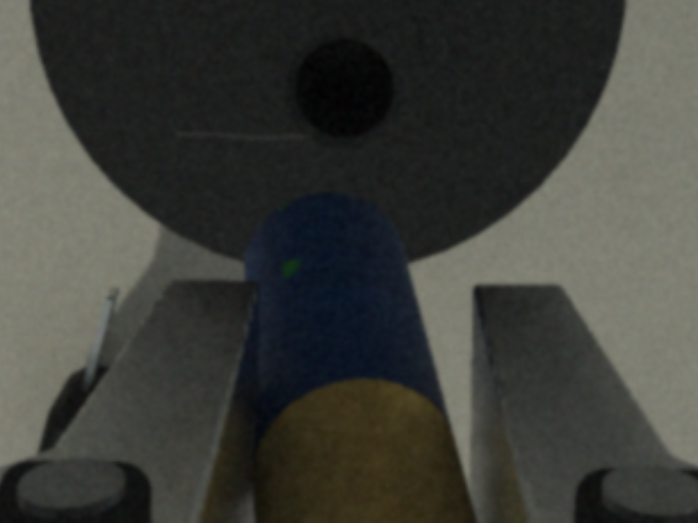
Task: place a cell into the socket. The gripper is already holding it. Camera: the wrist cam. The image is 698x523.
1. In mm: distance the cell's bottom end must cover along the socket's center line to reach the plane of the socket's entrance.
Hard to tell when looking along the axis: probably 77 to 98 mm. A look from the side would settle it.
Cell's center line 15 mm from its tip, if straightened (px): (317, 324)
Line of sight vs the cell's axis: 31°
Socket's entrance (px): (344, 90)

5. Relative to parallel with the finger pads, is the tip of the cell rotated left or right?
Left
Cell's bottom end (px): (324, 263)
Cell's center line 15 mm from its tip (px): (340, 366)

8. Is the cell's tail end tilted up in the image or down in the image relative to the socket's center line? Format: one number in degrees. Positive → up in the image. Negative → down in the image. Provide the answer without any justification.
-13
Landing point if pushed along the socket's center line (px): (344, 92)
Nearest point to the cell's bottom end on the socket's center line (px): (323, 259)
